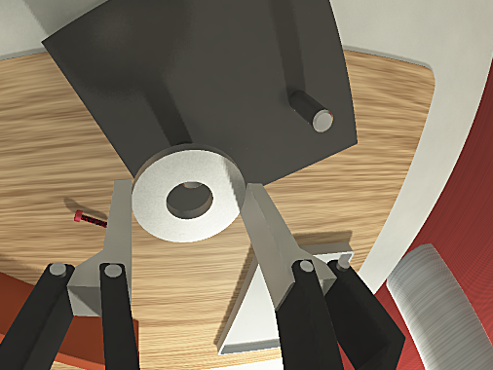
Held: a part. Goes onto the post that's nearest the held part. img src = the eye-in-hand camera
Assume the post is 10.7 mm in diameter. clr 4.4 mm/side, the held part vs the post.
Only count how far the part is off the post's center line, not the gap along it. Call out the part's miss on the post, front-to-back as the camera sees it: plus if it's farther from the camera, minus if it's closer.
+1.6 mm
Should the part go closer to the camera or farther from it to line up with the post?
Closer
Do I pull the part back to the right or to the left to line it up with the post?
right
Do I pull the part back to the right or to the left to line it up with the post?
right
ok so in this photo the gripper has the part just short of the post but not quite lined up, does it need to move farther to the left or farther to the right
farther to the right
